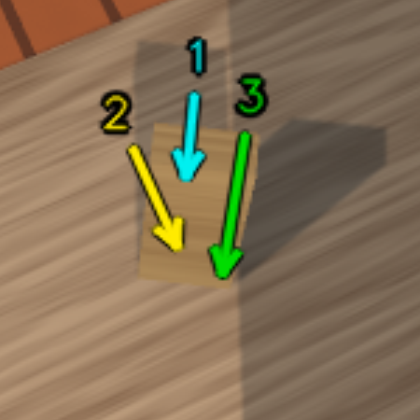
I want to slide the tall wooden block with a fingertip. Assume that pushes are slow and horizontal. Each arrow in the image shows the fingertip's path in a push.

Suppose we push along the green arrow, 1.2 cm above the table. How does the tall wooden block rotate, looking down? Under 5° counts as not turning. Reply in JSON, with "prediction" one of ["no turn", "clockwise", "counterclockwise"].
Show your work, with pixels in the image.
The push goes from (245, 135) to (222, 273).
In the image, it goes mostly down.
The center of mass is at (194, 210). Projected to the push's height, it's at (188, 248).
The push's line passes right of the center of mass.
Pushing down, right of the center of mass, turns it clockwise.
Answer: {"prediction": "clockwise"}
